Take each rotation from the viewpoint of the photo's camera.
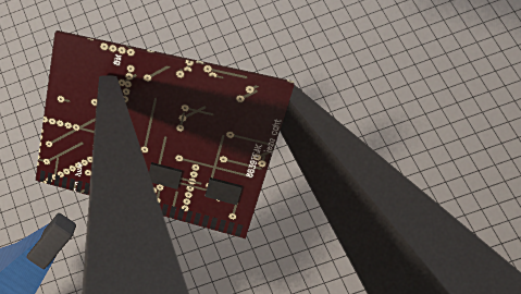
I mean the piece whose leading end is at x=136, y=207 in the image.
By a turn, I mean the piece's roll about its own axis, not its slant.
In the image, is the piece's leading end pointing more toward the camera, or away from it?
away
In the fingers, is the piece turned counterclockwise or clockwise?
clockwise
